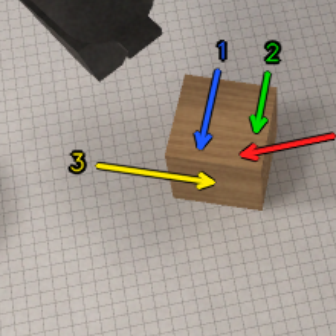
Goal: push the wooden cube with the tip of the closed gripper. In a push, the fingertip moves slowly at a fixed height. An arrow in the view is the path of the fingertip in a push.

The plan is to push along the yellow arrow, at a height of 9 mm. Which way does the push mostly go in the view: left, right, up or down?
right

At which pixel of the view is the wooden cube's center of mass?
[224, 143]

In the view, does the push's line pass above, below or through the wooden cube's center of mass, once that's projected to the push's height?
Below it

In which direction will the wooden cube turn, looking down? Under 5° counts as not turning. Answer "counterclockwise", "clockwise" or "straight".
counterclockwise
